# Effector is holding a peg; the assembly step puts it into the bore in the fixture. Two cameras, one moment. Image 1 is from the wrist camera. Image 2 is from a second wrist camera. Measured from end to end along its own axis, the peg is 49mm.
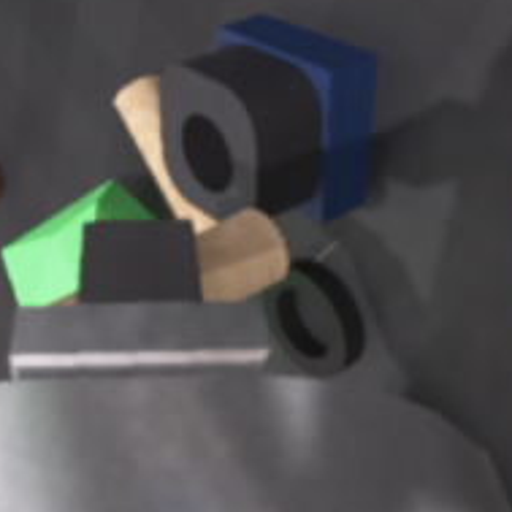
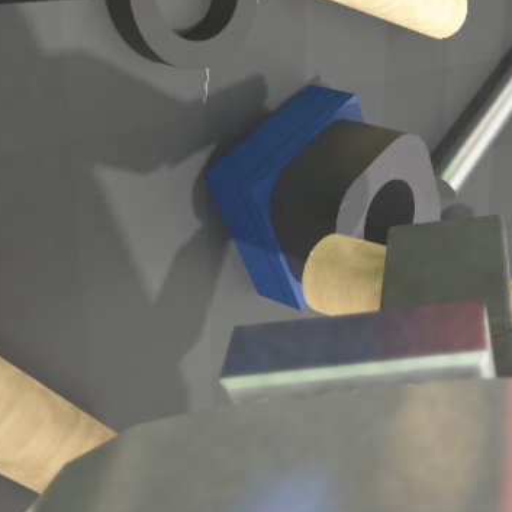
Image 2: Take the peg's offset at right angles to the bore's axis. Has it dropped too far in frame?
Yes

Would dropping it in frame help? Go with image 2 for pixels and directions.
No

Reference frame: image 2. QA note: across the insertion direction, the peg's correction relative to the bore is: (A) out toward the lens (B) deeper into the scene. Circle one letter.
B

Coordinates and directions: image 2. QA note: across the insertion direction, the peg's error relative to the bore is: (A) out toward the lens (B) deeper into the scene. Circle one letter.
A
